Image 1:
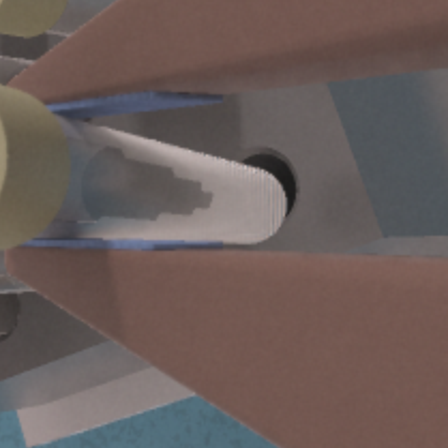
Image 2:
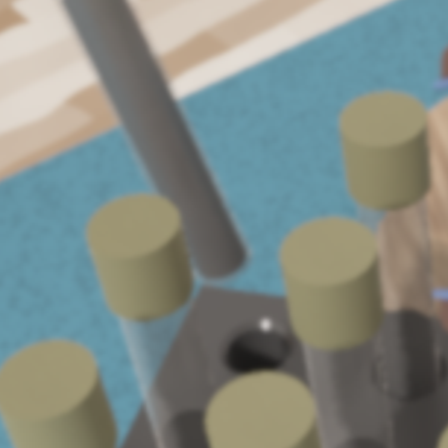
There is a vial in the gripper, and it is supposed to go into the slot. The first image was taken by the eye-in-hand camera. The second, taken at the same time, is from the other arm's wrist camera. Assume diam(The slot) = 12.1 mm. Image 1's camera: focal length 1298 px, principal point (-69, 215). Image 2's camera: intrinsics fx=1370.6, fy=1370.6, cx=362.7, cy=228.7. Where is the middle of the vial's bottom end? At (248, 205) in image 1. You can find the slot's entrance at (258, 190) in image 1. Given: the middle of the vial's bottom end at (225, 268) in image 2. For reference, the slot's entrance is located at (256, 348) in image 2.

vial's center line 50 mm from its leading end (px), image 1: (147, 190)
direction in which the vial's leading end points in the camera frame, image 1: [0.45, 0.03, 0.89]
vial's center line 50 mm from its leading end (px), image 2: (111, 35)
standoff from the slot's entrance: 15.7 mm
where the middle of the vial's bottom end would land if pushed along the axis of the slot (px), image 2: (238, 326)
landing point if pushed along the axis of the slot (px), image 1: (297, 206)
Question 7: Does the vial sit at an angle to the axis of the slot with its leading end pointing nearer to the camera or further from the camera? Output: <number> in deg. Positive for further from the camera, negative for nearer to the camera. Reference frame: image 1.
16
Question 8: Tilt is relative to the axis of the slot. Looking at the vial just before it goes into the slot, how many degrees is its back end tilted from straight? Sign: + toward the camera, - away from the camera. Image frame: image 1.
+16°
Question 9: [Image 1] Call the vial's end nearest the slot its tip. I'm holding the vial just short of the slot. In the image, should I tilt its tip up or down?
Up
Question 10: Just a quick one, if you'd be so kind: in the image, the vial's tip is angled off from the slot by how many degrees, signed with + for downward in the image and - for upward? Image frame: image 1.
+2°
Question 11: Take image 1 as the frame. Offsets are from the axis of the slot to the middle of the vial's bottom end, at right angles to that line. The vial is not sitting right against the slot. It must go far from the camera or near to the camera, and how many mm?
Far from the camera, by 6.8 mm.
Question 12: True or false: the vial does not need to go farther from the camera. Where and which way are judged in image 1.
False
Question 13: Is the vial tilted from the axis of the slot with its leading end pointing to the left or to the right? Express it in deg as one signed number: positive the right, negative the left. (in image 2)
11
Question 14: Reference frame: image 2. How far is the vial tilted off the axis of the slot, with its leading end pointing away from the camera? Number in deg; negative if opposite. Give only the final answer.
-11
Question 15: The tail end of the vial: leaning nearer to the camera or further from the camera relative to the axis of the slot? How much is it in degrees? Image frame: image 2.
further, 11°
